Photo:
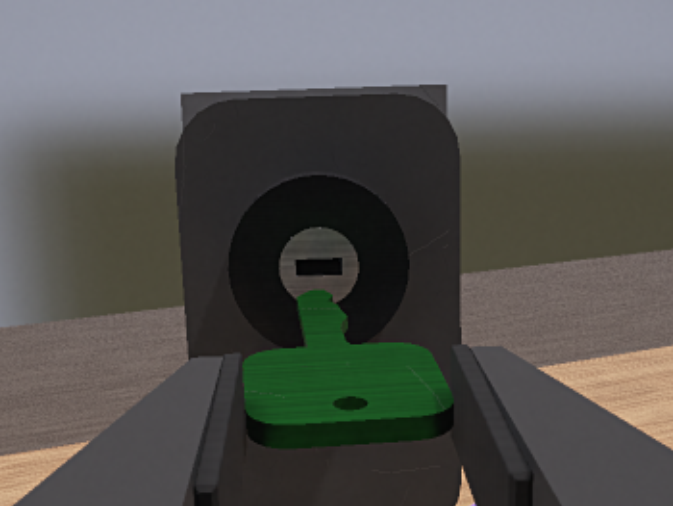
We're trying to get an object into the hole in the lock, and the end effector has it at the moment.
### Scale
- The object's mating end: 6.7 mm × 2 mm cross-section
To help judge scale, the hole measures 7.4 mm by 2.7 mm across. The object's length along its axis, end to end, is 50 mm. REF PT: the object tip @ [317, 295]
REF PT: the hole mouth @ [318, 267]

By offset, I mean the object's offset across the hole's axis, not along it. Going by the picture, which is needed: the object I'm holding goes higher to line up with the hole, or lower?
higher
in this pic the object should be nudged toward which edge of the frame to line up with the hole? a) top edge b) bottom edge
a
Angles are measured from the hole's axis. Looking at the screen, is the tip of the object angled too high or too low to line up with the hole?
Too high
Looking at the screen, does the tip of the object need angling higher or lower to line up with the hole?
Lower
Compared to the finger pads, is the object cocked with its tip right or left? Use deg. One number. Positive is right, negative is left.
-4
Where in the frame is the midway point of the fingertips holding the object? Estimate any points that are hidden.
[347, 395]
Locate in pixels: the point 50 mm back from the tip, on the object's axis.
[355, 432]
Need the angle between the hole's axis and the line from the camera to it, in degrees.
9 degrees
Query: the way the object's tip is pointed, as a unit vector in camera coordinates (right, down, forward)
[-0.10, -0.39, 0.92]
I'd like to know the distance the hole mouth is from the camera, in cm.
17.7 cm
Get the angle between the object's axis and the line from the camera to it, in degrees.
18 degrees
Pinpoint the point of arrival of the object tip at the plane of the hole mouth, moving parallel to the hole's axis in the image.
[316, 286]
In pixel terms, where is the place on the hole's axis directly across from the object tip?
[319, 275]
